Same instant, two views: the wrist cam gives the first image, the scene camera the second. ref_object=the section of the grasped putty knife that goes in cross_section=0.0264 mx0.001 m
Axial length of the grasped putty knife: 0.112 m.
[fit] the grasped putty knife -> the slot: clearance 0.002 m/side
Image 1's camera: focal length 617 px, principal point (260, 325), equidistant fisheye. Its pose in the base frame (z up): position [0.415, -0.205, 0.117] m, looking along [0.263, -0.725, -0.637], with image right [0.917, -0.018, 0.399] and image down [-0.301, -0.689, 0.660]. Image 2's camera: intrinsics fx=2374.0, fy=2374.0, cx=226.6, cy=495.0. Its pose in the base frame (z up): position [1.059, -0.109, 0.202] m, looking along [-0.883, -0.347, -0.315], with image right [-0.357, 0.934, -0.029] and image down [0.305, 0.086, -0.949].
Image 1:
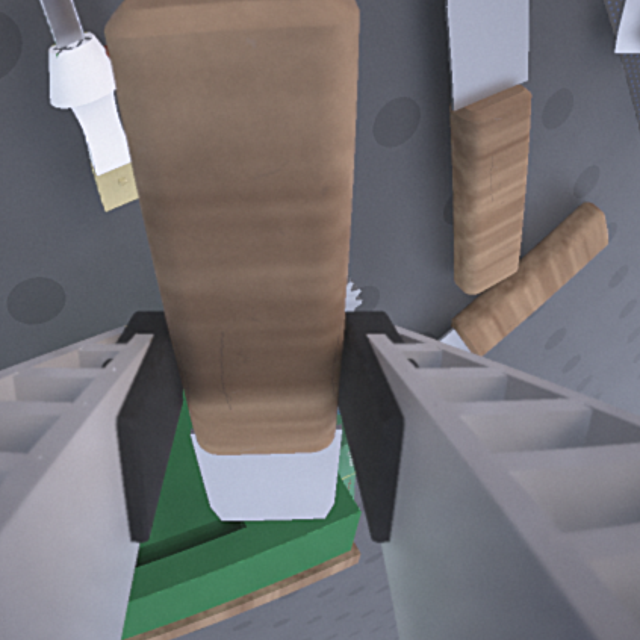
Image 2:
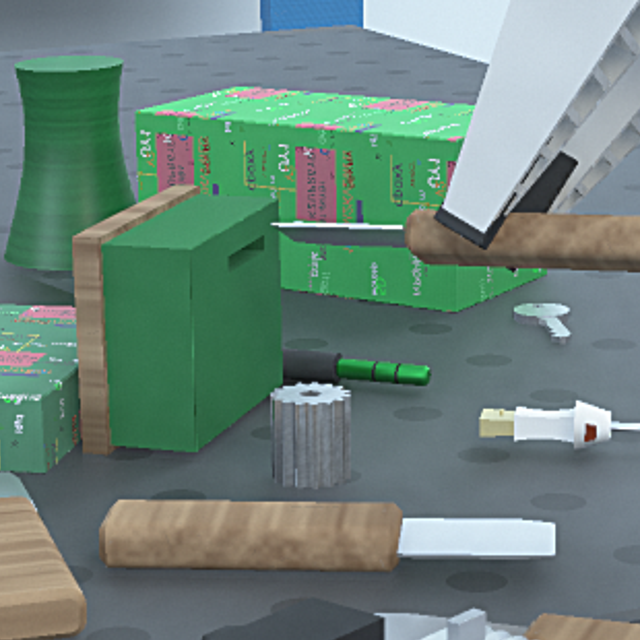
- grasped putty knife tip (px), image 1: (273, 518)
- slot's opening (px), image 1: (188, 539)
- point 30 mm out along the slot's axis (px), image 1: (171, 483)
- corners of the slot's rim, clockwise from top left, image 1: (129, 551), (239, 511), (246, 527), (135, 568)
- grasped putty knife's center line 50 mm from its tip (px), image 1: (262, 388)
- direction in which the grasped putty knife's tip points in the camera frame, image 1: [0.05, 0.67, 0.74]
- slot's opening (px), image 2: (246, 253)
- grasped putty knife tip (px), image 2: (283, 232)
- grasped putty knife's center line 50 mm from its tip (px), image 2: (456, 238)
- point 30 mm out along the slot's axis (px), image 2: (344, 259)
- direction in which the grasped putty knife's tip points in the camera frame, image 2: [-0.95, -0.07, 0.31]
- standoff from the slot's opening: 18 mm
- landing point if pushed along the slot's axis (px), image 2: (222, 229)
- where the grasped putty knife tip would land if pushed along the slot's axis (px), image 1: (273, 549)
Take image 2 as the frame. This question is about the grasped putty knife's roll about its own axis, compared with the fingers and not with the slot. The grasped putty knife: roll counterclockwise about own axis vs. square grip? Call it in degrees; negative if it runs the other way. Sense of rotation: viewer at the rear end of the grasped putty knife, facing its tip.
0
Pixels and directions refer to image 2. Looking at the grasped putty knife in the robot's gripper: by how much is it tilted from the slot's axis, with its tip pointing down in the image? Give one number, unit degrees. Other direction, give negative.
1
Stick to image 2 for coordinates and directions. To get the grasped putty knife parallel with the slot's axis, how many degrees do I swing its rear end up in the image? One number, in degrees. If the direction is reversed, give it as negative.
-1
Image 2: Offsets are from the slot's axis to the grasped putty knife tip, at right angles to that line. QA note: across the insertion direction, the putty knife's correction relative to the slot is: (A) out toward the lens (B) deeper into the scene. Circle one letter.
B
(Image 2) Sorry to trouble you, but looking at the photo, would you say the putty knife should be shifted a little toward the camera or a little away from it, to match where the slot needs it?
away
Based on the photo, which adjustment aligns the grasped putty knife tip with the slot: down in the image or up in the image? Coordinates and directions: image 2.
down
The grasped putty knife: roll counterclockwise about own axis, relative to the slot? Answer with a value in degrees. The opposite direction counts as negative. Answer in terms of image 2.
-24
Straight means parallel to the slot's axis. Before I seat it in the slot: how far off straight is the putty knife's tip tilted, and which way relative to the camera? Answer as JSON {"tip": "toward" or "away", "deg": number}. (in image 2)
{"tip": "toward", "deg": 2}
